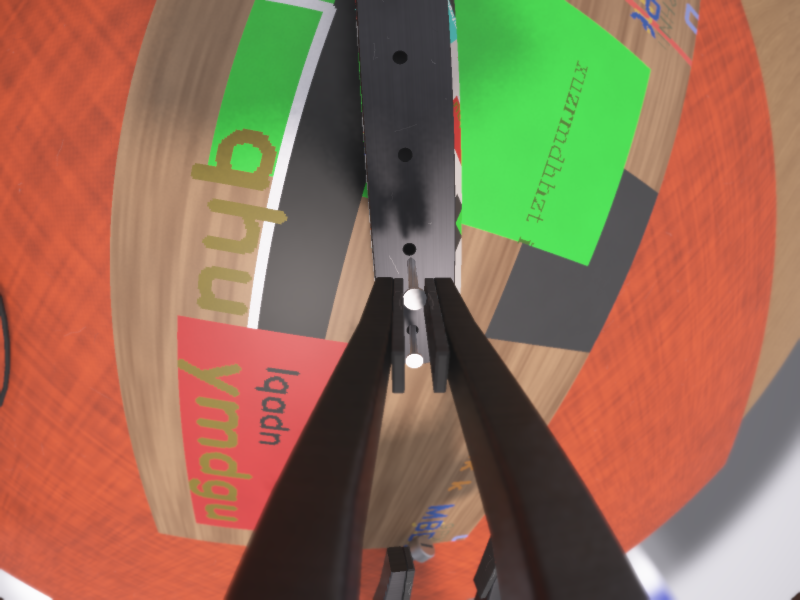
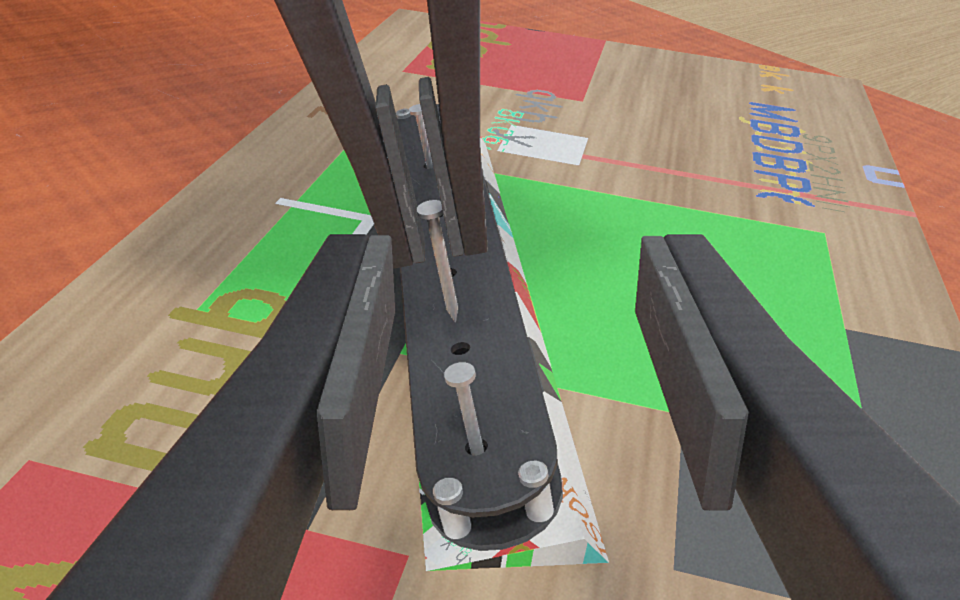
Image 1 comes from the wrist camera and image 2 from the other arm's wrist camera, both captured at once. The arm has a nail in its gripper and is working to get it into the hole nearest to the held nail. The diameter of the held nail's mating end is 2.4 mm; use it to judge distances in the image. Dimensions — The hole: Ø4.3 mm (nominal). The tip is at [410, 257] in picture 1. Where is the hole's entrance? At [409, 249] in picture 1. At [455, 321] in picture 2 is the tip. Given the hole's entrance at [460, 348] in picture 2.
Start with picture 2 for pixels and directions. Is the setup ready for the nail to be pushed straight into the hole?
Yes. It's lined up and straight, so push it straight in.
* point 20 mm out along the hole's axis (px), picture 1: [411, 273]
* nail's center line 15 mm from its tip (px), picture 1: [412, 277]
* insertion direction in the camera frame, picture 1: [0.00, -0.46, 0.89]
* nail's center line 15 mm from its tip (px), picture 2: [442, 262]
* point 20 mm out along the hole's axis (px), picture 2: [443, 272]
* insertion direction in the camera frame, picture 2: [0.16, 0.80, 0.58]
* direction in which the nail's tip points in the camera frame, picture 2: [0.15, 0.80, 0.58]
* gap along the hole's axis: 7 mm
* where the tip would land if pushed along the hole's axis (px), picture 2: [461, 348]
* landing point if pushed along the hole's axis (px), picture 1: [410, 249]
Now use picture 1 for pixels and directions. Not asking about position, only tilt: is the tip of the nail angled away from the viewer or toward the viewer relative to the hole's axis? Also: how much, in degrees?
0°
